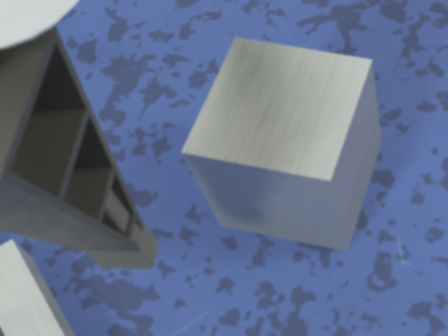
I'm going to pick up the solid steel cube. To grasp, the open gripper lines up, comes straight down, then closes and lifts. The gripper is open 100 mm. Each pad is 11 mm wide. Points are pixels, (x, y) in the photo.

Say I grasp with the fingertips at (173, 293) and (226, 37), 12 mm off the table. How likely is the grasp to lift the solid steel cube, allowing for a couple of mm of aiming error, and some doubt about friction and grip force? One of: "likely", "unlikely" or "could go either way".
unlikely
